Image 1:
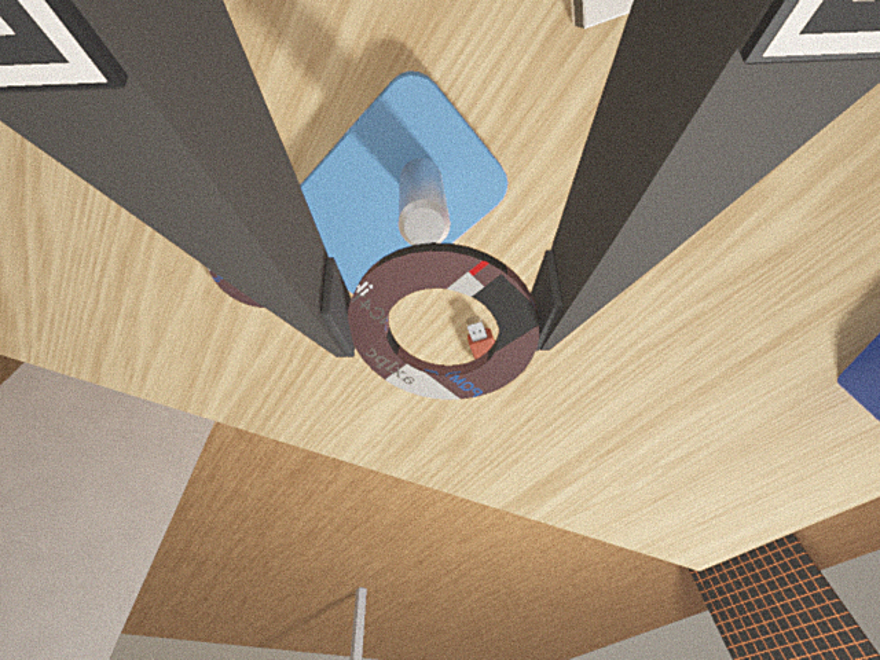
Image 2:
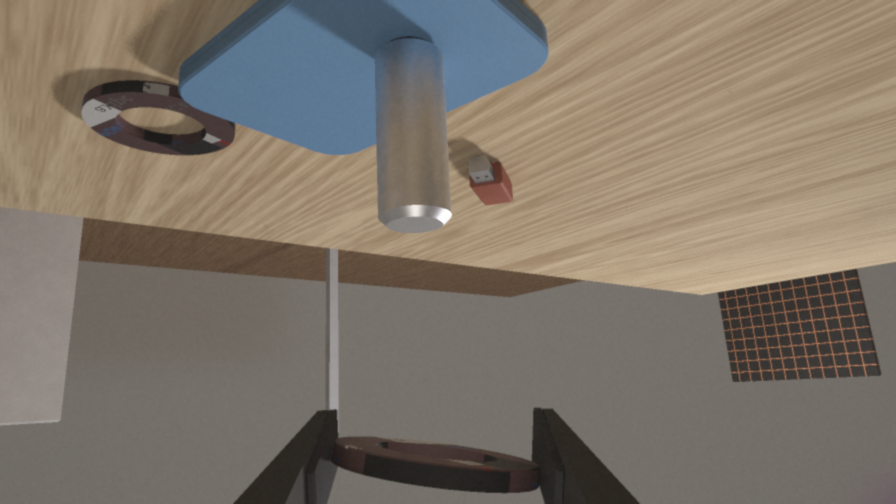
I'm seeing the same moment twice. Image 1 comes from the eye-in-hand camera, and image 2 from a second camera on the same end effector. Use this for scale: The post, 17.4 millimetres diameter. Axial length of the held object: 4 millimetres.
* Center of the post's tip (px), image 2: [415, 225]
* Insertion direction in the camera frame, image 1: [-0.06, -0.64, 0.77]
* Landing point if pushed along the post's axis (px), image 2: [427, 225]
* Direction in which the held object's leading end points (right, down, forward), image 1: [0.11, -0.64, 0.76]
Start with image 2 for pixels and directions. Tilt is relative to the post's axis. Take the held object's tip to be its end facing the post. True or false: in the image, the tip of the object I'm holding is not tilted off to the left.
True
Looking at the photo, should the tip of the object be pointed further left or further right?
It should be pointed further left.
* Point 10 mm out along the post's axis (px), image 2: [416, 266]
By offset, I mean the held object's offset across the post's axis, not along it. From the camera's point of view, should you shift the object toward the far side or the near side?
The near side
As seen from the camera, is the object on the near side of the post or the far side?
far
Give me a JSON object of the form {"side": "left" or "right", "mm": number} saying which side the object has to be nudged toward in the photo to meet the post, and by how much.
{"side": "left", "mm": 2.9}
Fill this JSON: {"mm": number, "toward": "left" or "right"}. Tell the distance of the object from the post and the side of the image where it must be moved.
{"mm": 2.9, "toward": "left"}
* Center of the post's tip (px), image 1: [424, 227]
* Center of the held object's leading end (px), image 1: [443, 325]
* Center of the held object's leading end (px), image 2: [437, 451]
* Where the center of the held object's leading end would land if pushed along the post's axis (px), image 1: [433, 229]
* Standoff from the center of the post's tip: 50.7 mm
